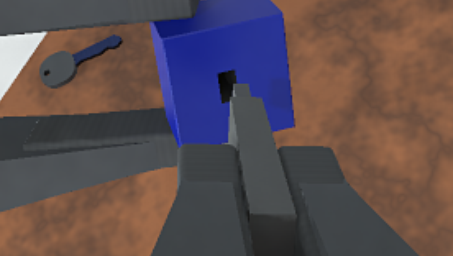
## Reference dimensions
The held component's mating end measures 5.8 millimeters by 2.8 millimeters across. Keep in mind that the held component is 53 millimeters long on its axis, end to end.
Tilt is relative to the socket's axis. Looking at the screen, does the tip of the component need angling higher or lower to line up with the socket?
Higher

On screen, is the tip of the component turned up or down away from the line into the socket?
down

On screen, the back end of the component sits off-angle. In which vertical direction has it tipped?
Up

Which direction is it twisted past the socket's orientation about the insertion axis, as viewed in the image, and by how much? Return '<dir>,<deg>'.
clockwise,11

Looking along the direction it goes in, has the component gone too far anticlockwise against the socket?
No

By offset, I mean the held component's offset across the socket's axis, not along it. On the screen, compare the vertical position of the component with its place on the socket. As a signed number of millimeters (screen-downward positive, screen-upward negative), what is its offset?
-2 mm

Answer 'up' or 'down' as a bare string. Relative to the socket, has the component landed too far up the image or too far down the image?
up

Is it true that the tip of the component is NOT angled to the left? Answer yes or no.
yes
